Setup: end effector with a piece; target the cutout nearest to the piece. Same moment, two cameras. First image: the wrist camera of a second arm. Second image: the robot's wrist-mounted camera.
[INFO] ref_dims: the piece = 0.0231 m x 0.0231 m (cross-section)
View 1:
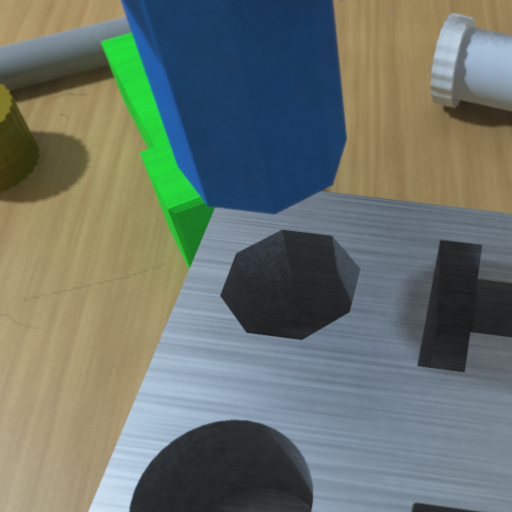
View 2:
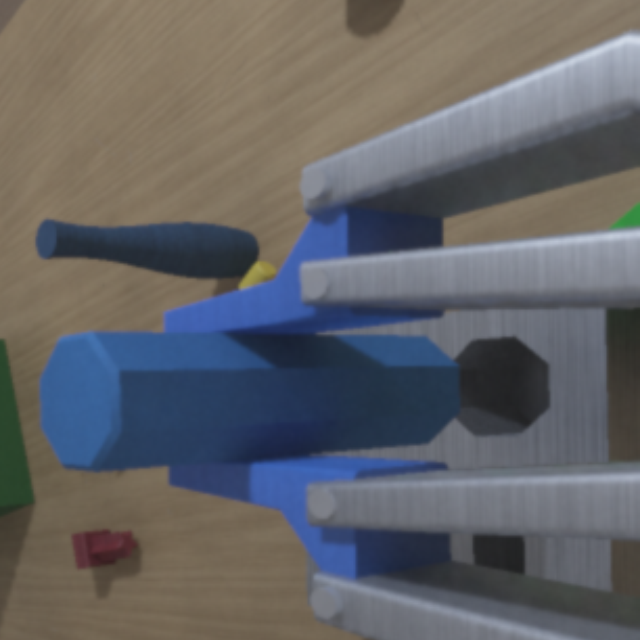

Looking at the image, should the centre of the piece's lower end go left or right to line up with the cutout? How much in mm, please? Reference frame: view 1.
Left, 0.1 mm

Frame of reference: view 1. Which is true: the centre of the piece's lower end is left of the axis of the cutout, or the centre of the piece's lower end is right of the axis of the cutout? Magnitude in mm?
Right, 0.1 mm

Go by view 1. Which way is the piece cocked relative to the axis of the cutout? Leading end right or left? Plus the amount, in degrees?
Left, 0.1°
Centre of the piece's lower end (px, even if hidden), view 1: (264,157)
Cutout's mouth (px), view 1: (291,282)
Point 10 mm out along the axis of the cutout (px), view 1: (283,247)
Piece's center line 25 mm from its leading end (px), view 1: (234,15)
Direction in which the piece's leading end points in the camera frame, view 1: [-0.03, 0.61, 0.79]
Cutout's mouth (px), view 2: (494,387)
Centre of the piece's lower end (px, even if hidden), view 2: (409,390)
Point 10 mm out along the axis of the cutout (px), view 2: (468,388)
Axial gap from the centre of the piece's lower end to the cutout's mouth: 31.4 mm
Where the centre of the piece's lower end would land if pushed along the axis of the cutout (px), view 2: (494,387)
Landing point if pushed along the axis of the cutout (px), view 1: (291,281)

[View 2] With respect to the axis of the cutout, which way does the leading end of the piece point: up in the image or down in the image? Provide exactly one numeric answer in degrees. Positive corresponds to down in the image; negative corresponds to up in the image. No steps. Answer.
-0.1
